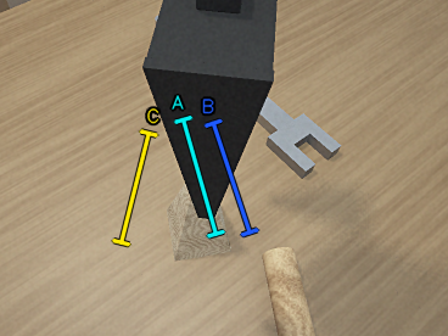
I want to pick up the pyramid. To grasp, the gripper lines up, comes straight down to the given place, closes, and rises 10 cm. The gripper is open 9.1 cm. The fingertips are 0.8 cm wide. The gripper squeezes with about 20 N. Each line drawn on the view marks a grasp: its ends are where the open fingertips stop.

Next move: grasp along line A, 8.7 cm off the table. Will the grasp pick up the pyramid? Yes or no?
Yes
